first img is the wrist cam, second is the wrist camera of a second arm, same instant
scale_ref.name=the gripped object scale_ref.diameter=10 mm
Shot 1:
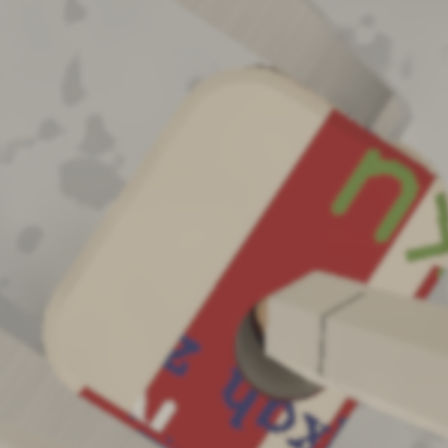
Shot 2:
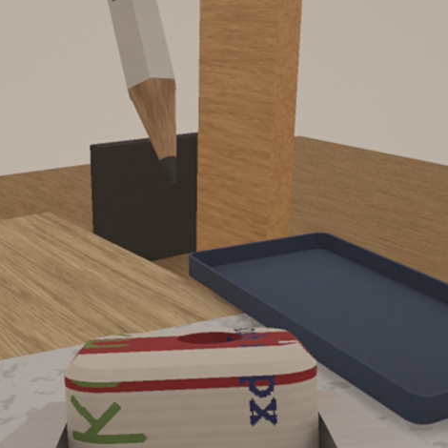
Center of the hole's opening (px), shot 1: [290, 347]
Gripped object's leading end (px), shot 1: [260, 307]
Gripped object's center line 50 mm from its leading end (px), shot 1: [430, 366]
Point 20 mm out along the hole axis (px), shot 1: [282, 372]
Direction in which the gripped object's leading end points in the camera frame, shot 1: [-0.44, 0.03, 0.90]
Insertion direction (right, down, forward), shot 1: [-0.14, 0.02, 0.99]
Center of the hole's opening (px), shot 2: [209, 337]
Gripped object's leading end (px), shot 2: [173, 182]
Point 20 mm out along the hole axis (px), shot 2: [205, 230]
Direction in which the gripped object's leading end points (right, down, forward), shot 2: [0.22, 0.96, -0.17]
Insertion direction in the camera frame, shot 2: [0.05, 0.99, 0.10]
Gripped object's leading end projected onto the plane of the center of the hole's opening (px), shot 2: [181, 344]
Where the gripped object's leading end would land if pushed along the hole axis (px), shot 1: [273, 278]

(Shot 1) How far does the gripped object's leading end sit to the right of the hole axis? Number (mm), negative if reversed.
-1.9

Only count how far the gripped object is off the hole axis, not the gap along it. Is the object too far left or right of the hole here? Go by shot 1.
left

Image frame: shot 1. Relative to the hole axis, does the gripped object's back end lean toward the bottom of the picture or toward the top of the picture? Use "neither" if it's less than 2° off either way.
neither

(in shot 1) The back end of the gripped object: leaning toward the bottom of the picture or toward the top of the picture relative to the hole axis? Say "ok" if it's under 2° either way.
ok

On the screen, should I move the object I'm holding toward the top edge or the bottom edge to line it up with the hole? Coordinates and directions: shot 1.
bottom

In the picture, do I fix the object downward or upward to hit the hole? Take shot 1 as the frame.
Fix it downward in the picture.

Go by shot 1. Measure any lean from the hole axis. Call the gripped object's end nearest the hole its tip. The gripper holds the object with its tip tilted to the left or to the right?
The tip is tilted to the left.

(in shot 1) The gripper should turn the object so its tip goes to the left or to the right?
So the tip goes to the right.

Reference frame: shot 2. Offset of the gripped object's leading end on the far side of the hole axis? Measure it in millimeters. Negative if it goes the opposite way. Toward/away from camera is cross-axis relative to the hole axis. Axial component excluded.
-5.8

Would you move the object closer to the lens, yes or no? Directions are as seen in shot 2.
No

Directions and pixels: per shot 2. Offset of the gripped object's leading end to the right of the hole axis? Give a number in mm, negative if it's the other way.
-5.3

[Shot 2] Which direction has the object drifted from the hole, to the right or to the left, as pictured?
It has drifted to the left.
